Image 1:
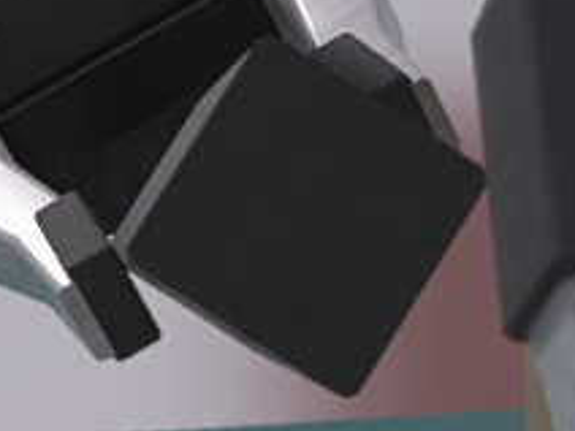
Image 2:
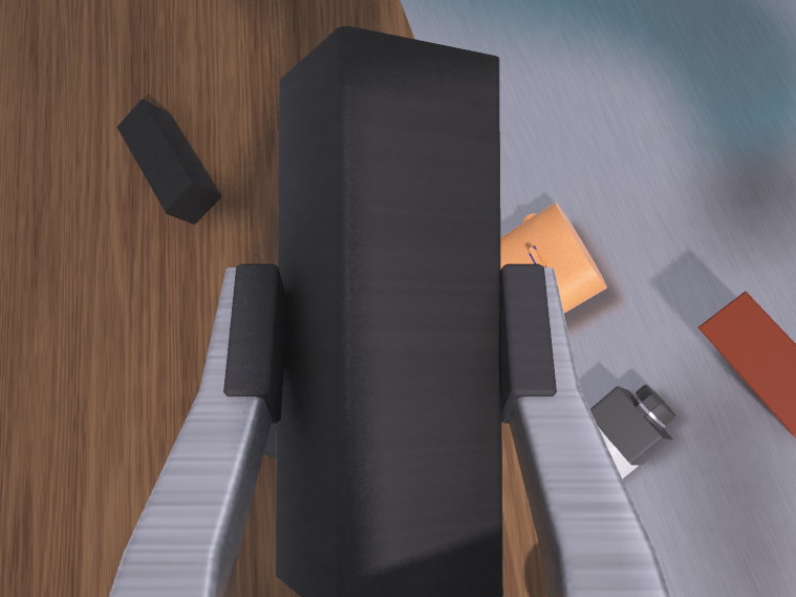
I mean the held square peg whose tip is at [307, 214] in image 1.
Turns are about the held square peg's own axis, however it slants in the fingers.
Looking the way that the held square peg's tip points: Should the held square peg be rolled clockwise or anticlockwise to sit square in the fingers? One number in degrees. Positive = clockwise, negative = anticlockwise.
-27

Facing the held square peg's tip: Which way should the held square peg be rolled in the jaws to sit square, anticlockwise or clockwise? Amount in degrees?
Clockwise, 27 deg
